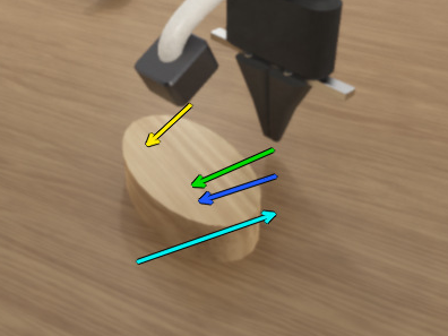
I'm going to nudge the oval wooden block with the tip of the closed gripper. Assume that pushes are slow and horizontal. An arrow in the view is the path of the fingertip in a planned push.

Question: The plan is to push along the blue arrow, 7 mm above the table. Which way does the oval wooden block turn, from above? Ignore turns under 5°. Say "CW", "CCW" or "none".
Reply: CW
